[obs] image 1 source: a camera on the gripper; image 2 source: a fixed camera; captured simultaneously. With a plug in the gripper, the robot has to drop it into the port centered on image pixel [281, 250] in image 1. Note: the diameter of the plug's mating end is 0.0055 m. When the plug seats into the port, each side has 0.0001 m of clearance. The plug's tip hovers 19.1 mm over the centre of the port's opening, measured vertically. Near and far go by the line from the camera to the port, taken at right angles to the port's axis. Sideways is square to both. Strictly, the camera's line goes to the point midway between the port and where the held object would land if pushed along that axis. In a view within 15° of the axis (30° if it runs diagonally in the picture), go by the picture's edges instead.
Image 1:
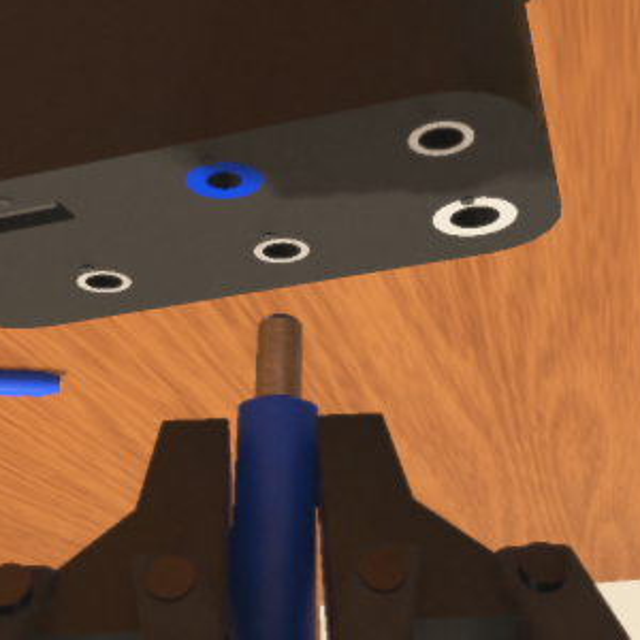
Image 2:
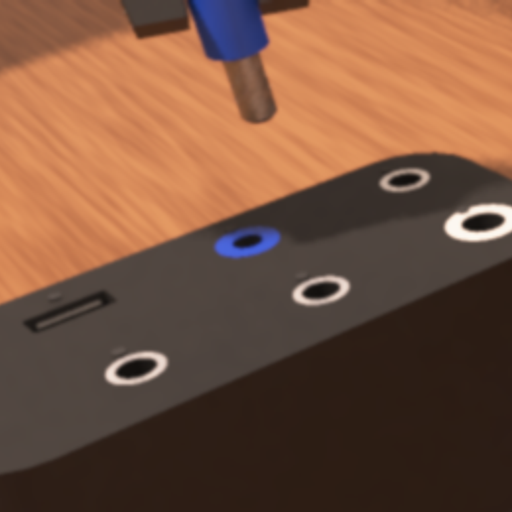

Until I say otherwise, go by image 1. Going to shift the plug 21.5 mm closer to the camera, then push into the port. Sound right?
No. That move goes the wrong way. Tilt the plug's rear end 3° right, pivoting on its tip. Move the plug 21.5 mm farther from the camera. Then guide it straight in.
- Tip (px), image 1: (280, 319)
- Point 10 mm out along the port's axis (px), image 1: (283, 314)
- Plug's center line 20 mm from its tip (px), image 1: (275, 488)
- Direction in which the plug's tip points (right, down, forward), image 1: [0.02, -0.85, 0.52]
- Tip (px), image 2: (261, 118)
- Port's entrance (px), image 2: (321, 290)
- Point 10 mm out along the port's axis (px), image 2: (305, 229)
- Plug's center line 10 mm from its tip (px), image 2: (239, 54)
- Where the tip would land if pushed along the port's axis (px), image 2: (291, 232)
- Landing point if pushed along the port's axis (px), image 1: (276, 180)
